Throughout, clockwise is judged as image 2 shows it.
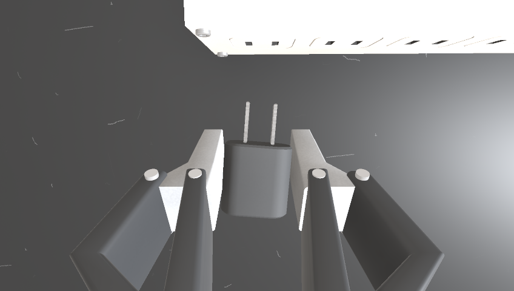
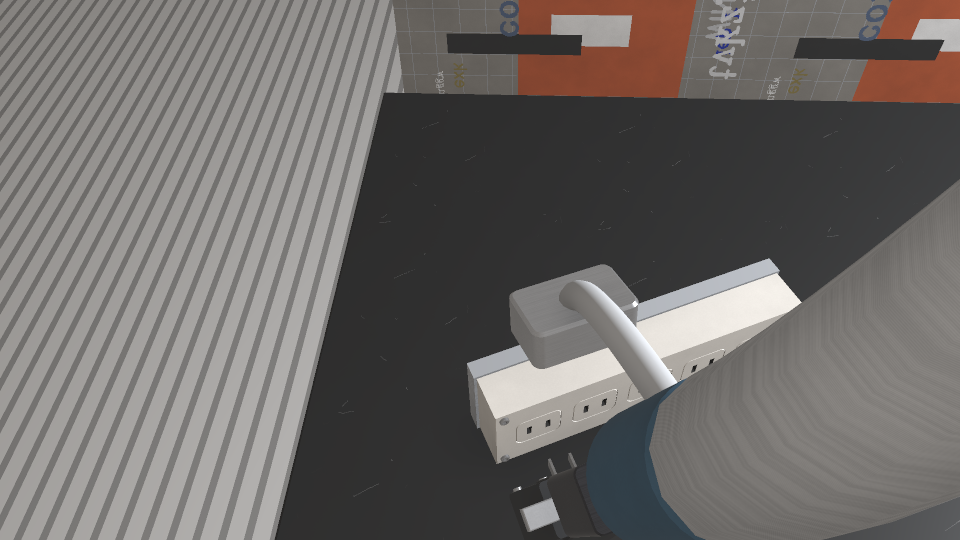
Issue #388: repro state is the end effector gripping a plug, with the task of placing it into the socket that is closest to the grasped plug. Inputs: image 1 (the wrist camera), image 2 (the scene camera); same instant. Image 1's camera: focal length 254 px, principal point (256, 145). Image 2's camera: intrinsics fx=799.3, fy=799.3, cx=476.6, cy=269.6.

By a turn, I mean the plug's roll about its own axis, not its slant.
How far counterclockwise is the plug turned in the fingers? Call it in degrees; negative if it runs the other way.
0
